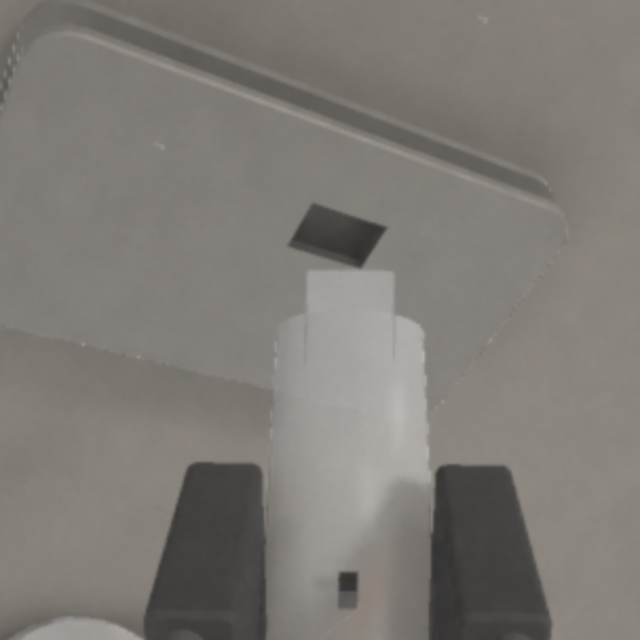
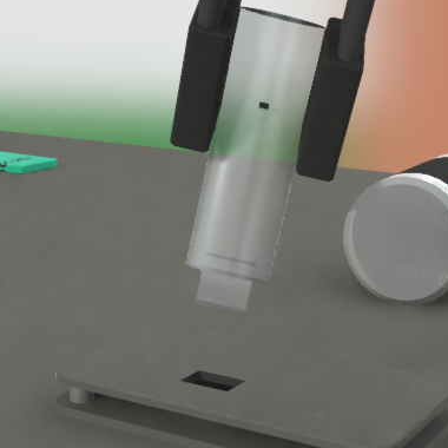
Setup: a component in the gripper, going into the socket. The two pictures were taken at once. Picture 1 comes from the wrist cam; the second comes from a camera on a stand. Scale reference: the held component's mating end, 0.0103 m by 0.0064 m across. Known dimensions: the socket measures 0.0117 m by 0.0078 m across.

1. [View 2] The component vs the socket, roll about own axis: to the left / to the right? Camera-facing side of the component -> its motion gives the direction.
Right

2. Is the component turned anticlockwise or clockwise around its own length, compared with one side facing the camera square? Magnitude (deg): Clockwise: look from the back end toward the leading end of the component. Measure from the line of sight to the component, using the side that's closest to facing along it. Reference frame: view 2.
0°
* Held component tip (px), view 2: (220, 306)

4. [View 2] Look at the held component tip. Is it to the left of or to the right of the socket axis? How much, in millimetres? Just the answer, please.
Right, 1.1 mm
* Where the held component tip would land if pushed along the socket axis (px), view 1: (325, 196)

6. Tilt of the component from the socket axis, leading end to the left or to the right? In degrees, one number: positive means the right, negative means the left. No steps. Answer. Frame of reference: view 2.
-11

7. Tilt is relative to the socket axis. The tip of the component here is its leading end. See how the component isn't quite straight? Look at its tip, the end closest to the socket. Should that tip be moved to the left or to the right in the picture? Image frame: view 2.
Right
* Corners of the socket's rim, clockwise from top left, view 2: (179, 380), (199, 370), (246, 380), (227, 391)
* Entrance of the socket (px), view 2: (212, 380)
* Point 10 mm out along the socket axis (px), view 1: (350, 284)
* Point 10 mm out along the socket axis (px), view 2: (213, 335)
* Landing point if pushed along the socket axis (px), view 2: (218, 392)
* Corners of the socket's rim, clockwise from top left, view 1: (312, 202), (387, 227), (360, 269), (286, 246)
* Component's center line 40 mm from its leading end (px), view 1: (347, 600)
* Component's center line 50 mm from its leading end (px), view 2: (274, 57)

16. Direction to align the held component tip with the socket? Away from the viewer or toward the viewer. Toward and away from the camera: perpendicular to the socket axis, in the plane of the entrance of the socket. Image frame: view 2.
Away

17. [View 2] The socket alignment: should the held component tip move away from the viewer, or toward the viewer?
Away

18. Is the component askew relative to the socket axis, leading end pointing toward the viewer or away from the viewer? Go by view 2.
Toward
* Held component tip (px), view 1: (350, 287)
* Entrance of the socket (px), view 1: (337, 236)

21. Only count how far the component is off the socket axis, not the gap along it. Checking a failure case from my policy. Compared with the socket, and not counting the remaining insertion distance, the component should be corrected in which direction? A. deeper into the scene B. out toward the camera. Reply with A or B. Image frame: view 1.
A

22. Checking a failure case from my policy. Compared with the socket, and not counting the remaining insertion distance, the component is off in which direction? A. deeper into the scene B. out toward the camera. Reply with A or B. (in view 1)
B
